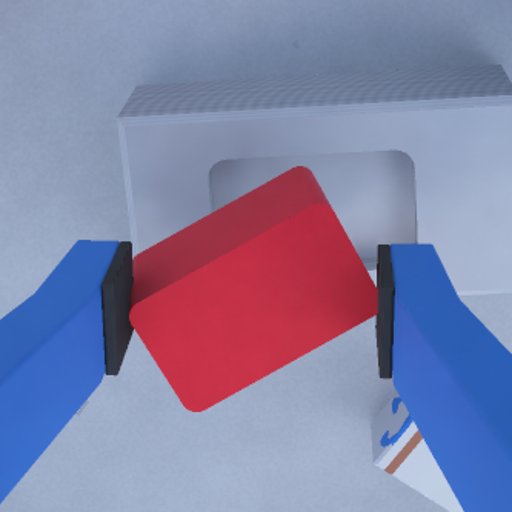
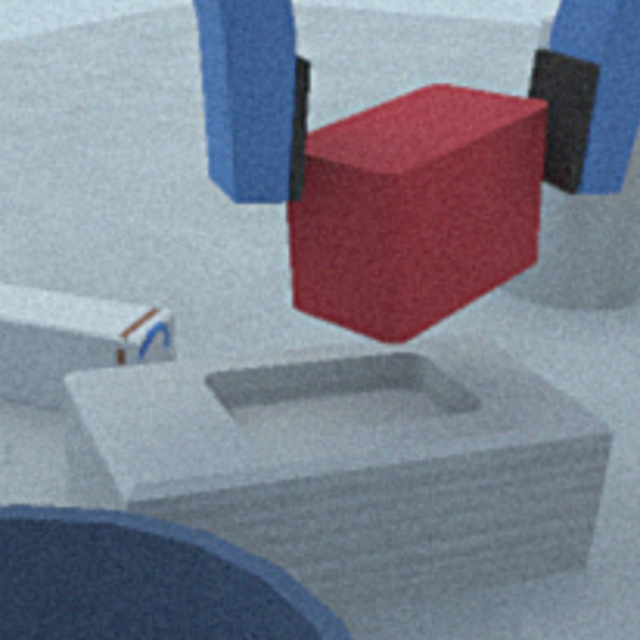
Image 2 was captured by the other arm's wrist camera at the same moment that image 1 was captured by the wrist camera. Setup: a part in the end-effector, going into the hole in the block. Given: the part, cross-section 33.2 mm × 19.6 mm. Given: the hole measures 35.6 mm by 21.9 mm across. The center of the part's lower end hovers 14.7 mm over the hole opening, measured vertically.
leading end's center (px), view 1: x=244, y=260
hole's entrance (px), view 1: x=314, y=214
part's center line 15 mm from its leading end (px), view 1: x=252, y=291
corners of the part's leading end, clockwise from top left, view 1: x=124, y=261, x=305, y=160, x=361, y=260, x=185, y=358
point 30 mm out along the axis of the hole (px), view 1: x=311, y=284
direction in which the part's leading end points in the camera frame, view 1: [-0.14, -0.26, 0.96]
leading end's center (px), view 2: x=417, y=282
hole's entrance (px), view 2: x=342, y=391
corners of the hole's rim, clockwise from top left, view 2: x=197, y=373, x=417, y=350, x=492, y=409, x=249, y=441
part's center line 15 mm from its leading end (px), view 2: x=417, y=180
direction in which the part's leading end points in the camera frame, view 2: [0.07, 0.85, 0.52]
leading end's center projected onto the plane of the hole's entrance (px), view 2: x=407, y=377
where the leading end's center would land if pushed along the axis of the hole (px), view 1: x=250, y=228
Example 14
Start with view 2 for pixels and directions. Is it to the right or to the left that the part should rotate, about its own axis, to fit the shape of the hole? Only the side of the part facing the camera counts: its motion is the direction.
left
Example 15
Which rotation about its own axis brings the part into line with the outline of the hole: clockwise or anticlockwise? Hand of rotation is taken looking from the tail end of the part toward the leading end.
clockwise
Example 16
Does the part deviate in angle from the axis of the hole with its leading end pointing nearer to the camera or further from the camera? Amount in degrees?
7 deg further
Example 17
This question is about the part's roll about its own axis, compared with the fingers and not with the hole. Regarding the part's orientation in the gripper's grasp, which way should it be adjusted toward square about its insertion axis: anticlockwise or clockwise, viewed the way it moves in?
Clockwise
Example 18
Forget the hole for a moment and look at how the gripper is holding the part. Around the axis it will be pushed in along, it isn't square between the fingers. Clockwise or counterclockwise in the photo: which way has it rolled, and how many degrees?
counterclockwise, 29 degrees
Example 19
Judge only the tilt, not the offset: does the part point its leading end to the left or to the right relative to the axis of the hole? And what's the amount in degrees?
6 deg right
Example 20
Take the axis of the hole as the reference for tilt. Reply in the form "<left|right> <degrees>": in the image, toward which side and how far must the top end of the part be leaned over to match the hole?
right 6
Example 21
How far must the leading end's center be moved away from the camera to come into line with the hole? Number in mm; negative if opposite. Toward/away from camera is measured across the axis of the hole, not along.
-7.0
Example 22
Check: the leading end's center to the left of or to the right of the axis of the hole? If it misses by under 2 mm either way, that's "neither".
right
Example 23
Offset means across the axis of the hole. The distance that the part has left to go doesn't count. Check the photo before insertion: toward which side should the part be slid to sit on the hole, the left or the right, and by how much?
The left, 9.0 mm
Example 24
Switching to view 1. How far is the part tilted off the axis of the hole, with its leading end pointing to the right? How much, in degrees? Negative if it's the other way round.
-8
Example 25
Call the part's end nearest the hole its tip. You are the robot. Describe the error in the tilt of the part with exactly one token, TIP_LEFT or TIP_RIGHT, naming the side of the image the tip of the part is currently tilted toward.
TIP_LEFT
